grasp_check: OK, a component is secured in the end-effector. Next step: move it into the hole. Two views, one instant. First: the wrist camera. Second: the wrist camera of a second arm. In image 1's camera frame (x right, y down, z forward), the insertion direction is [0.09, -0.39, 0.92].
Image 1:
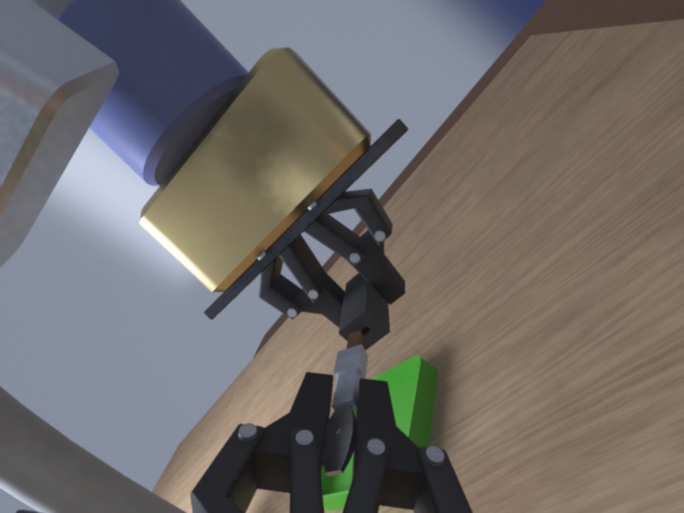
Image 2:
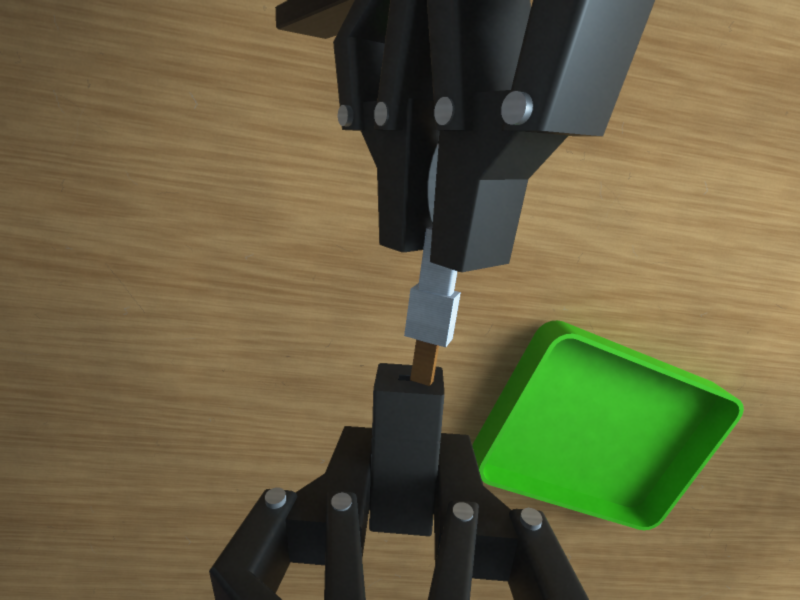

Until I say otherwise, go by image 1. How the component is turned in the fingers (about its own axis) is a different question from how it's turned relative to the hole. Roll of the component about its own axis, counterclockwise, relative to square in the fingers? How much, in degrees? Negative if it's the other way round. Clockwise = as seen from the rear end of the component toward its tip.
30.6
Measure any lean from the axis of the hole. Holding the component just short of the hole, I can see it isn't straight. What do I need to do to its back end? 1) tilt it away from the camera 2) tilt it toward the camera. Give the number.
2
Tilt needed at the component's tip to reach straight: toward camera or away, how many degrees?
Away, 3.1°
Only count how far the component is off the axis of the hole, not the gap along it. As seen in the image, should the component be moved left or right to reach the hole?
Right
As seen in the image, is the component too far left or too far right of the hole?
Too far left
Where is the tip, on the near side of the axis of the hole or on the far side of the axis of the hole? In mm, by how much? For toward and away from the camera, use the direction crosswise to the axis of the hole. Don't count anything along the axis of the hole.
far side, 1.0 mm
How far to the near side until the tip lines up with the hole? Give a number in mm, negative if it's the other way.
1.0
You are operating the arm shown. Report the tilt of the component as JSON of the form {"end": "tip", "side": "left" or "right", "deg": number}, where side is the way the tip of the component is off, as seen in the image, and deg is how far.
{"end": "tip", "side": "right", "deg": 2.9}
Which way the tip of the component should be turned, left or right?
It should be turned to the left.
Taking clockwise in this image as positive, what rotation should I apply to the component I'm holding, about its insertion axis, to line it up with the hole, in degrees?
-18.9°
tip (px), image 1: (355, 334)
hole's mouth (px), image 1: (364, 332)
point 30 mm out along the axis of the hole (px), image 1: (361, 383)
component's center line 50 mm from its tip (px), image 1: (339, 440)
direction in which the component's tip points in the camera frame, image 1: [0.14, -0.44, 0.89]
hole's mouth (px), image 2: (409, 378)
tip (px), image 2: (421, 381)
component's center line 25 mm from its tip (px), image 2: (436, 285)
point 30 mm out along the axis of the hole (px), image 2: (416, 262)
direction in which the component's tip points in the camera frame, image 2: [-0.12, 0.94, 0.32]
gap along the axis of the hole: 0.4 mm
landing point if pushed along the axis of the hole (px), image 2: (421, 382)
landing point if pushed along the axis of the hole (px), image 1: (355, 333)
